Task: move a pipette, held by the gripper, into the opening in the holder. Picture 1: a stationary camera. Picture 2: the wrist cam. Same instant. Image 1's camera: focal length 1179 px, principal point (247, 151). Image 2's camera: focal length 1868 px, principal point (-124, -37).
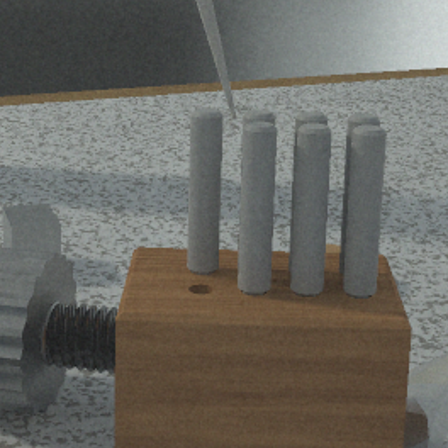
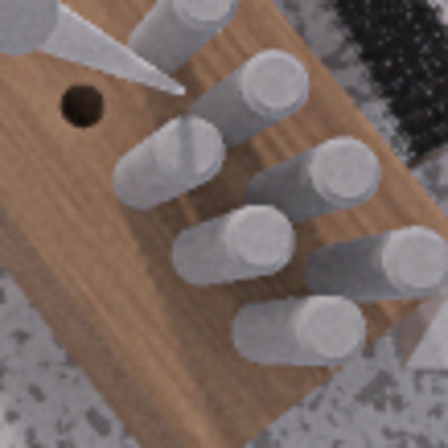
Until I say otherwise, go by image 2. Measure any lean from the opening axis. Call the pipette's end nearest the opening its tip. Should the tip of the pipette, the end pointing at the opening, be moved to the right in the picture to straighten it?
No

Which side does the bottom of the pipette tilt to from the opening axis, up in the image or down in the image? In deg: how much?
Down, 0.1°

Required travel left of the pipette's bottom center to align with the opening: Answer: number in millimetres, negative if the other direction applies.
+6.5

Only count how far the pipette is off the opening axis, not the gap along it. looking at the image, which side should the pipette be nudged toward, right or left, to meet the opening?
left

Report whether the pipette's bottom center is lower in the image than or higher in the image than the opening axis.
Lower

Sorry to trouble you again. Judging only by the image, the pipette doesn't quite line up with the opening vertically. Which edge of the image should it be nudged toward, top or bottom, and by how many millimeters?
Top, 3.4 mm
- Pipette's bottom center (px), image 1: (234, 118)
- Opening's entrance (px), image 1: (201, 289)
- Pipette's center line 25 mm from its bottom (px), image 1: (210, 23)
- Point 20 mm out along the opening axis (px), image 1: (203, 208)
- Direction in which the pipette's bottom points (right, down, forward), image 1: [0.21, 0.81, 0.54]
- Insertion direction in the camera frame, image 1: [-0.03, 0.97, 0.26]
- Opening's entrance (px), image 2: (82, 105)
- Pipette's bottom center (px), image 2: (180, 90)
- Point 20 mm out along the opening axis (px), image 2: (100, 85)
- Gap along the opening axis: 40.7 mm
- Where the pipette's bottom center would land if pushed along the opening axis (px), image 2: (131, 131)
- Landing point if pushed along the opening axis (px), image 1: (229, 285)

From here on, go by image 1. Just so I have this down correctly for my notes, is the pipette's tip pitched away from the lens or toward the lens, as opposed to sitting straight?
Away
